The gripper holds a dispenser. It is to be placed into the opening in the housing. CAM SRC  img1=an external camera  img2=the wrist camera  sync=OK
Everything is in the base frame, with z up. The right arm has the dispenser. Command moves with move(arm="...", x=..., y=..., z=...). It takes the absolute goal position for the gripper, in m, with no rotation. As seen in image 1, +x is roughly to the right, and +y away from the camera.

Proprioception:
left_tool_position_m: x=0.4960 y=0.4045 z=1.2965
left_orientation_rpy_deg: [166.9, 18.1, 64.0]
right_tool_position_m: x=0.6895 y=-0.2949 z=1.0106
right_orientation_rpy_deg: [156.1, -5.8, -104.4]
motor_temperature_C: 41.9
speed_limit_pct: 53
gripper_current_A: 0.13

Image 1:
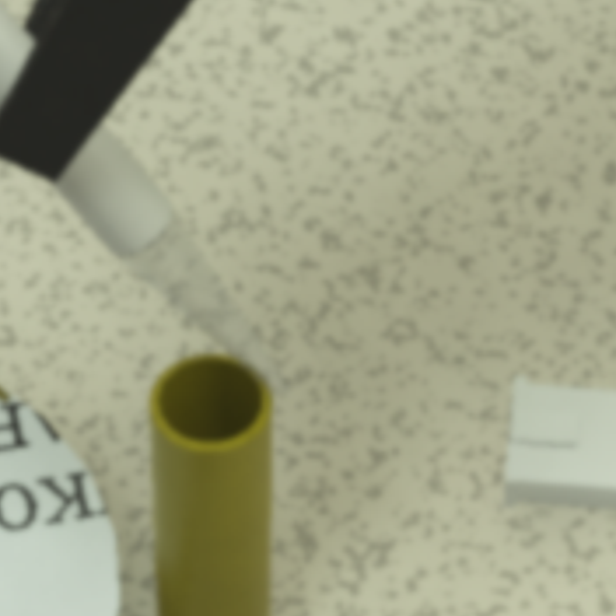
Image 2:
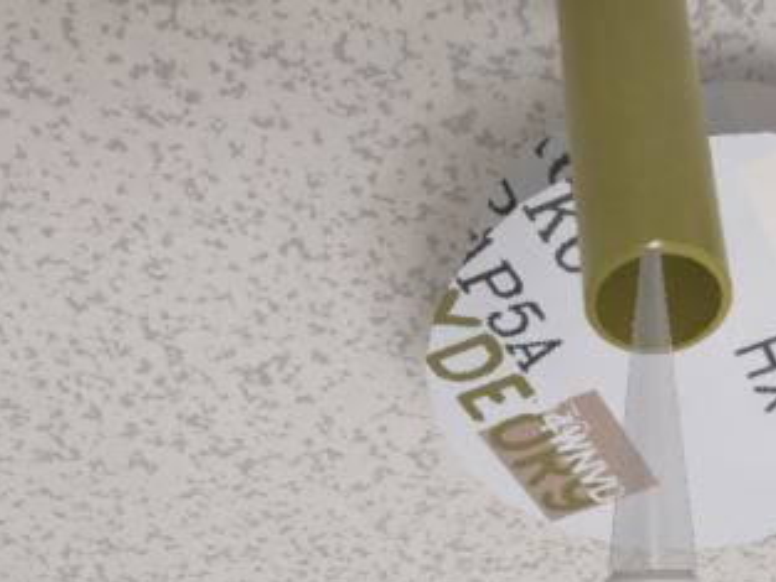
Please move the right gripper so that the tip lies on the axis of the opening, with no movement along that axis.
move(arm="right", x=0.6788, y=-0.2932, z=1.0106)
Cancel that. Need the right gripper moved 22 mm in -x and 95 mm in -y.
move(arm="right", x=0.6675, y=-0.3899, z=1.0106)
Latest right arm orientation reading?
[156.1, -5.8, -104.4]
